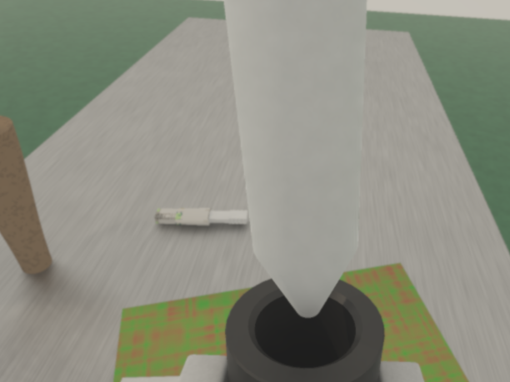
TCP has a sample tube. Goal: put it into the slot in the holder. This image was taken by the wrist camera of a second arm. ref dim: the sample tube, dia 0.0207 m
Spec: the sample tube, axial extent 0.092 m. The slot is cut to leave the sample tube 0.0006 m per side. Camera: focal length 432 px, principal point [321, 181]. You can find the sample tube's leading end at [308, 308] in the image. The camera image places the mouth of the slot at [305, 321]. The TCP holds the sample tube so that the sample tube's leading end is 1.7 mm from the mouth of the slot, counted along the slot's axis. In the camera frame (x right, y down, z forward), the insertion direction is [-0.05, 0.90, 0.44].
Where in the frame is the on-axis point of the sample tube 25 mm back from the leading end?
[304, 213]
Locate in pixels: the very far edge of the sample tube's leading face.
[308, 299]
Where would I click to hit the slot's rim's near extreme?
[303, 363]
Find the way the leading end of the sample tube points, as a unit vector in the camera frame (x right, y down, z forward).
[0.01, 0.87, 0.50]
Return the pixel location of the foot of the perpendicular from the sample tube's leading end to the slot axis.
[306, 315]
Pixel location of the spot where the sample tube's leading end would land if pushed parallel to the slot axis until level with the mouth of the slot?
[308, 314]
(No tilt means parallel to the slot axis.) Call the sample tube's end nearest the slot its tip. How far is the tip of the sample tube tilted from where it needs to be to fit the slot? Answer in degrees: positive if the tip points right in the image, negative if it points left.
+4°
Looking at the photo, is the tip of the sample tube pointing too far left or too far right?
It's pointing too far right.
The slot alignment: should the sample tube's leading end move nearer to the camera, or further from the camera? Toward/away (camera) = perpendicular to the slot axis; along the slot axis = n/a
nearer
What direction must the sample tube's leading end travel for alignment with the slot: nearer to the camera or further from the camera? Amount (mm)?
2.2 mm nearer
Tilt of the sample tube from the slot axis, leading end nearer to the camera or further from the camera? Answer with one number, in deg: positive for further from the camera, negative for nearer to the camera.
4
